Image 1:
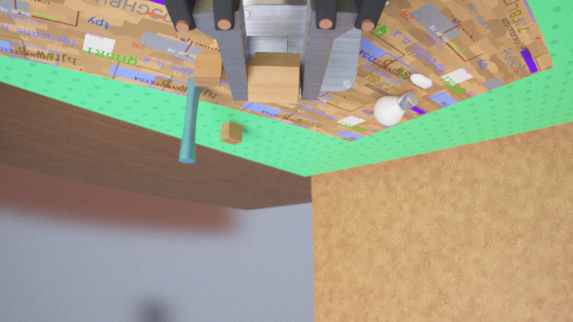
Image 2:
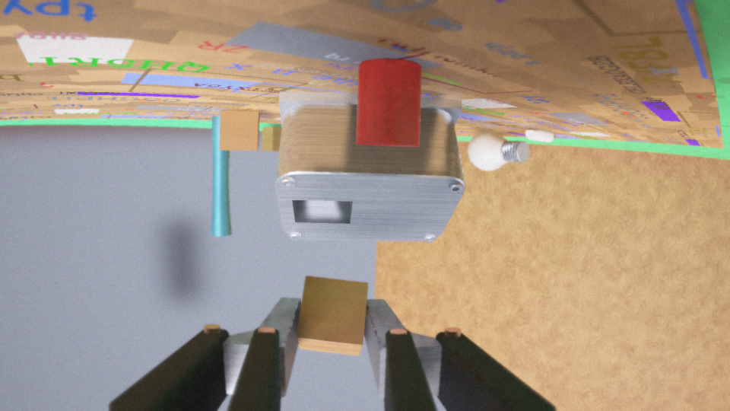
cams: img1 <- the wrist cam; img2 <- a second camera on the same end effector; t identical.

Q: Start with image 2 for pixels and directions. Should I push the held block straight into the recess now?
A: No. Swing the held block's back end 6 deg to the right, pivoting on its leading end. Shift the held block 6.3 mm to the left. Then guide it straight in.

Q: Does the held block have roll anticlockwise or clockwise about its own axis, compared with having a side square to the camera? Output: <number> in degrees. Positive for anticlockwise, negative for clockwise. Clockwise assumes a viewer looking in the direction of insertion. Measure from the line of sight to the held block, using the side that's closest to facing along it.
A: 2
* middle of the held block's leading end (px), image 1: (278, 68)
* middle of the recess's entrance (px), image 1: (267, 50)
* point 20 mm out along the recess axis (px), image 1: (266, 60)
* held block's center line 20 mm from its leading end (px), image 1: (274, 82)
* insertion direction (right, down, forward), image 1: [-0.03, -0.59, 0.81]
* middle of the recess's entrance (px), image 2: (322, 212)
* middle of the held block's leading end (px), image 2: (336, 287)
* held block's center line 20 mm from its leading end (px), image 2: (330, 337)
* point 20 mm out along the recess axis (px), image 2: (321, 256)
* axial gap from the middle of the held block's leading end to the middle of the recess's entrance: 33.0 mm
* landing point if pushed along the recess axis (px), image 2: (337, 212)
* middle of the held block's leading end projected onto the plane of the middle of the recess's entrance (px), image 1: (277, 50)
